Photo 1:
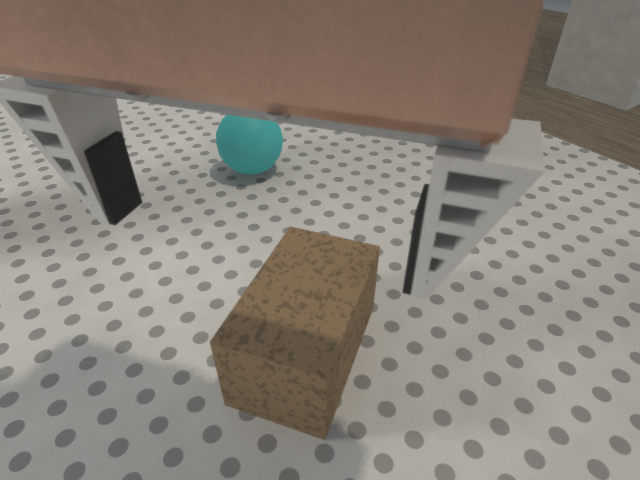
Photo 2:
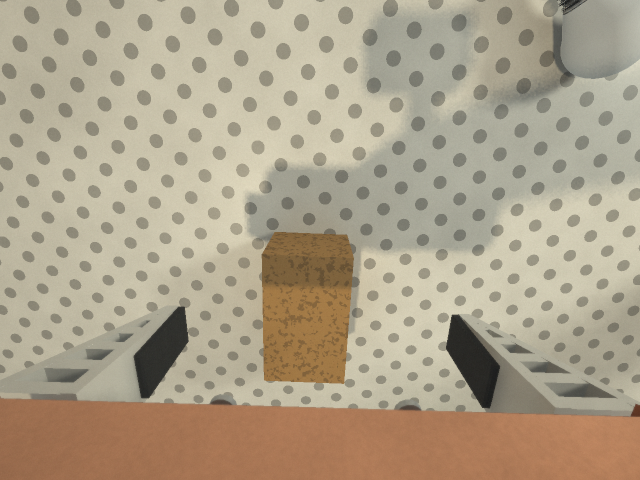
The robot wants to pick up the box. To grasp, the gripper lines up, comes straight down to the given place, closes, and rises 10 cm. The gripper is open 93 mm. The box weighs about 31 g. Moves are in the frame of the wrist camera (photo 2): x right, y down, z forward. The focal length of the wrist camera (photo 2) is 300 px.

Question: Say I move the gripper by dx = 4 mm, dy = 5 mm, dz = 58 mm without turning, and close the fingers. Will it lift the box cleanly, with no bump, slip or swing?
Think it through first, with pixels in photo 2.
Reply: Open fingertips: (240, 304) and (409, 308)
Their height above the table: 25 mm
Way in: clear.
The fingers overlap it by 15 mm from their tips.
Width at the pads: 43 mm
Once gripped, the pads press on it head-on.
Weight: about 31 g
Center of mass: (307, 304), 2 mm horizontally from the middle of where it's gripped
The pads can hold that.
Answer: Yes

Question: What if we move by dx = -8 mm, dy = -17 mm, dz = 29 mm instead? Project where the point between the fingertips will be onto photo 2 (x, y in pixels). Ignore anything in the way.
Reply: (300, 272)

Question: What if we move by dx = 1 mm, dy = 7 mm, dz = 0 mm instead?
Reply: (320, 347)
